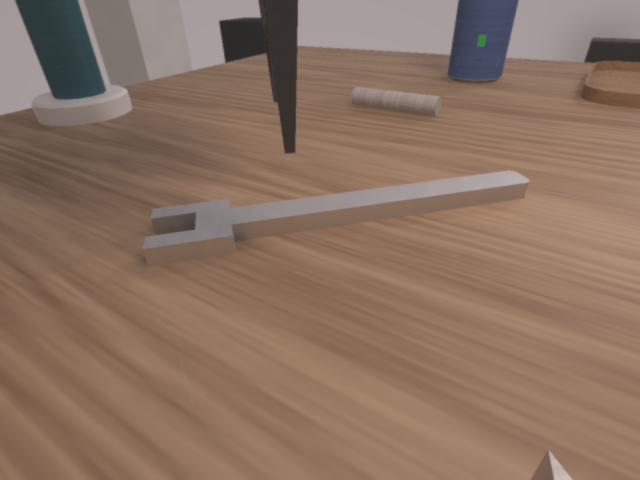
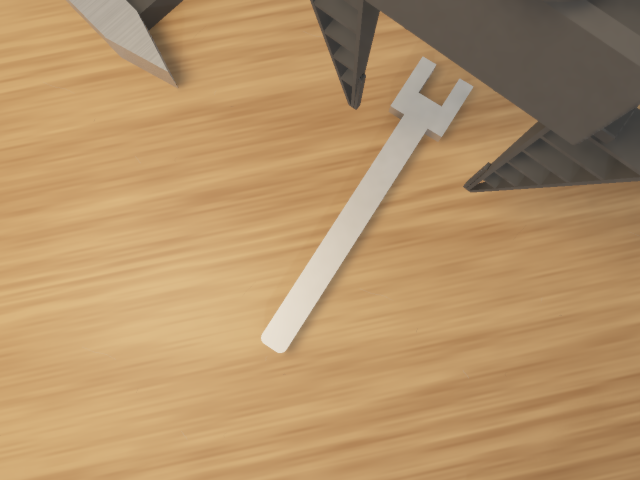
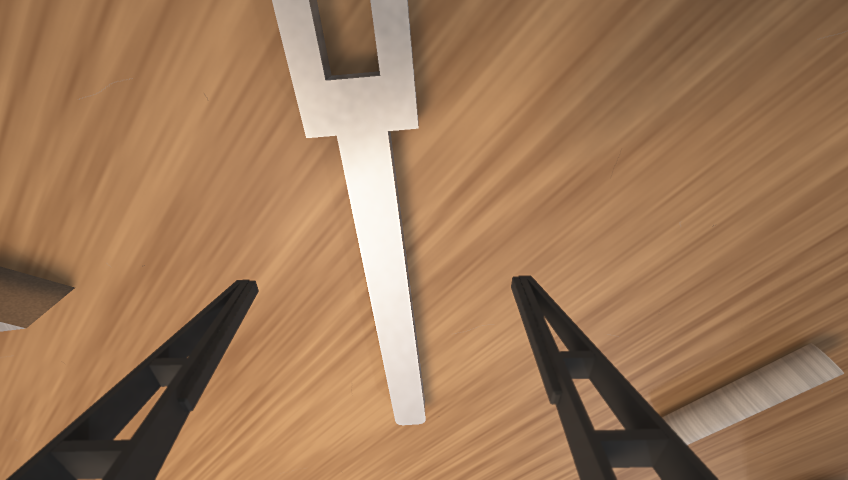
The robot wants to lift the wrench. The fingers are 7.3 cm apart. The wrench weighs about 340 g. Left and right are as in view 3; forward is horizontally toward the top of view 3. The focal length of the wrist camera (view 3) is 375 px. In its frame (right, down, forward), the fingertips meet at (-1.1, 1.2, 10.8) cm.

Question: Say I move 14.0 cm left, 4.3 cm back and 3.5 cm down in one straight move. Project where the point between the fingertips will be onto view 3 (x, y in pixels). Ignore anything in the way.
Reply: (64, 315)

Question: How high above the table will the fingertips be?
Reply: 1.9 cm

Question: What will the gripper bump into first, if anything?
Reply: The hammer

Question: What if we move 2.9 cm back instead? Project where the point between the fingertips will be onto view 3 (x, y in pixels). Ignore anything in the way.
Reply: (389, 352)

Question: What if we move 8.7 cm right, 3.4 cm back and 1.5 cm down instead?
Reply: (626, 326)

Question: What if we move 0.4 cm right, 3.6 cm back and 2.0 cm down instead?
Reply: (403, 324)

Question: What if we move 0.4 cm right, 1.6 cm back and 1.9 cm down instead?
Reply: (401, 283)

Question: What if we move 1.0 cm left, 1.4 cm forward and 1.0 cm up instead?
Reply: (337, 264)

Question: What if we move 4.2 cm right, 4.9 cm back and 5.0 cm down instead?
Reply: (487, 296)

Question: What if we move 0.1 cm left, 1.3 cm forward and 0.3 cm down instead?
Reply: (380, 238)

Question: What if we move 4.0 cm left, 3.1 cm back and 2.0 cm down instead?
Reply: (286, 315)
